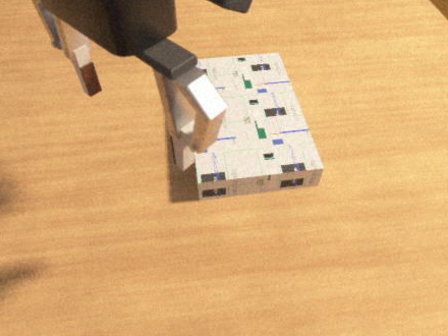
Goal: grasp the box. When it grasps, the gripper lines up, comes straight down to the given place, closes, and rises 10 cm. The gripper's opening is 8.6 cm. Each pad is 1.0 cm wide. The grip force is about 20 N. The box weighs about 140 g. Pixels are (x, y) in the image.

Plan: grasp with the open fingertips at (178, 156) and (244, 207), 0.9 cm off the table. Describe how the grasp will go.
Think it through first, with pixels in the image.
Way in: clear.
The fingers overlap it by 2.0 cm from their tips.
They meet a corner or a slope.
That's too steep for friction to hold.
Answer: It slips out as the fingers close.
